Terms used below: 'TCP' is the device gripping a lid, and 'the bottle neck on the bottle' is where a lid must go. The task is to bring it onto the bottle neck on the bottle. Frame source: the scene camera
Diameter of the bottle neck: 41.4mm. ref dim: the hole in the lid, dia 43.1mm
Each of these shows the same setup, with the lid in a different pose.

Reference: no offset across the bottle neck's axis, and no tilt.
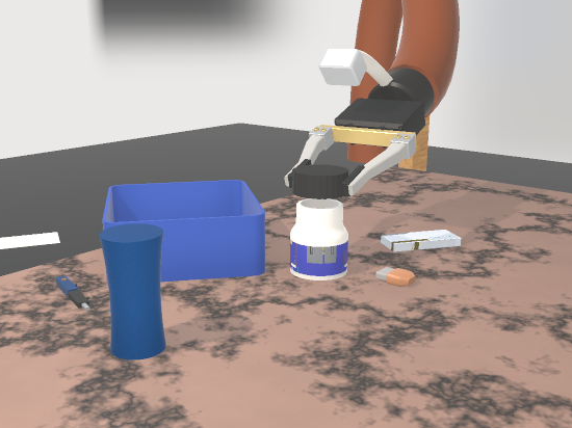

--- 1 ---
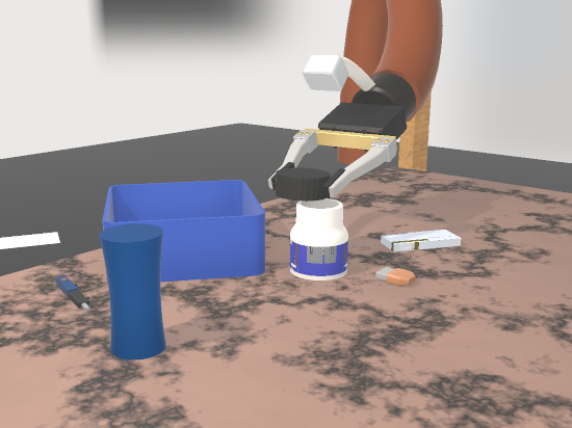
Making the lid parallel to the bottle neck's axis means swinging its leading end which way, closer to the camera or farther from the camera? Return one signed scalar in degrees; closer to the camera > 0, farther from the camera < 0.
-1

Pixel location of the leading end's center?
(301, 194)

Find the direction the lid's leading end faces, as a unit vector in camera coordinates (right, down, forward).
[-0.03, 0.96, 0.26]

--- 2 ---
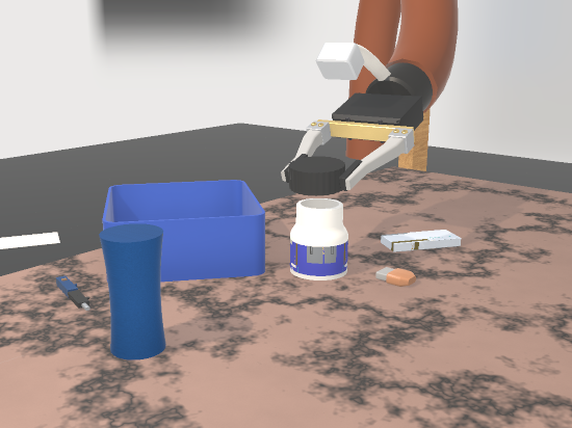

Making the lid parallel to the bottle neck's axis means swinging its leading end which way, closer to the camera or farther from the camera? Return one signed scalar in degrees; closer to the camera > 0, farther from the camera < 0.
6

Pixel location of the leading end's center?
(317, 186)

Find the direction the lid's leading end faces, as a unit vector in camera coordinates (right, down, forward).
[0.05, 0.93, 0.37]

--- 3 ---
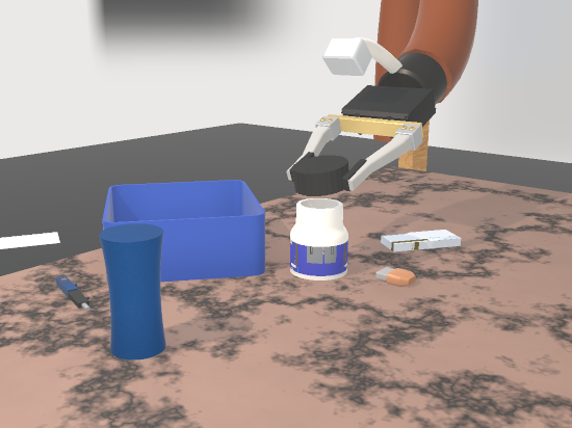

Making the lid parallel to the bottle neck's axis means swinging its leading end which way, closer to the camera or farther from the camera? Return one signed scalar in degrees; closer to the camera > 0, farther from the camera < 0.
7

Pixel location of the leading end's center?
(322, 186)

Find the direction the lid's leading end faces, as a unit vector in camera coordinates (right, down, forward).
[0.16, 0.92, 0.37]

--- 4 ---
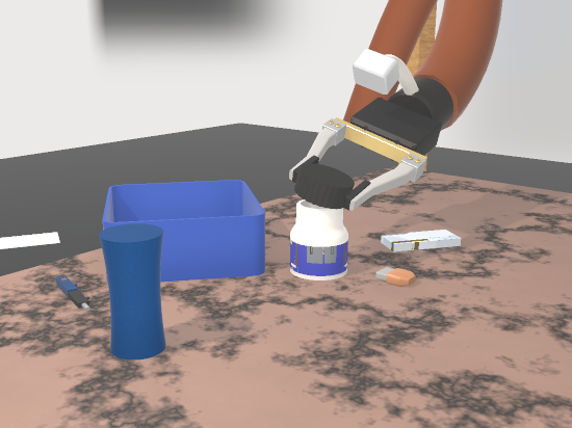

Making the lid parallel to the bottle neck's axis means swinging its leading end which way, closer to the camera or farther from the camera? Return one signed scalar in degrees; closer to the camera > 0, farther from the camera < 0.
8

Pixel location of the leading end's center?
(320, 196)

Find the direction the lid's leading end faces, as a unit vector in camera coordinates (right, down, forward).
[-0.25, 0.88, 0.41]

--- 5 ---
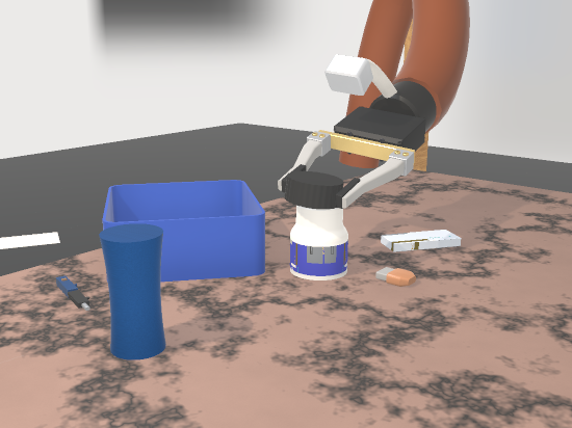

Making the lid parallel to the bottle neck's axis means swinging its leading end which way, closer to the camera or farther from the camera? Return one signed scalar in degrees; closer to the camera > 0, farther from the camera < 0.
1

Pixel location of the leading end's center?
(312, 200)

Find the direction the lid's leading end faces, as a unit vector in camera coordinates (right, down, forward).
[-0.10, 0.95, 0.30]

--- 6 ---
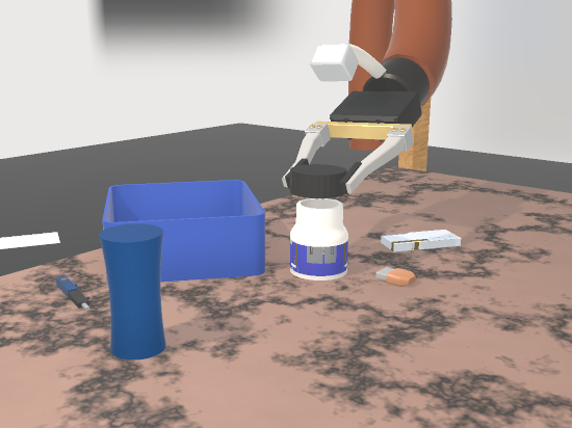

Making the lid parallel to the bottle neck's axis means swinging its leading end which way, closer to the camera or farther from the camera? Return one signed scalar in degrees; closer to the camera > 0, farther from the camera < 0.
-1

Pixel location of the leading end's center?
(317, 192)

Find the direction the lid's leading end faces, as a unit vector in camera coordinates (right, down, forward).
[0.00, 0.96, 0.26]

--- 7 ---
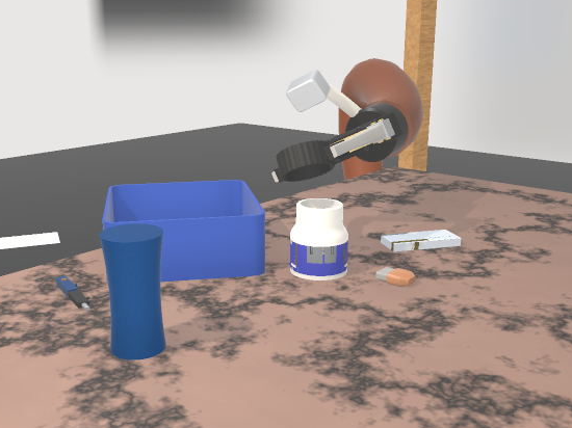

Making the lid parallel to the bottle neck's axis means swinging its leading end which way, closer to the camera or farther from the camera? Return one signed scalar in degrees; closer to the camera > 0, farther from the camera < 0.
-28

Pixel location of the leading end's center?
(307, 172)

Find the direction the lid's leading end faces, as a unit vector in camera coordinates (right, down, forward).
[0.21, 0.95, -0.22]
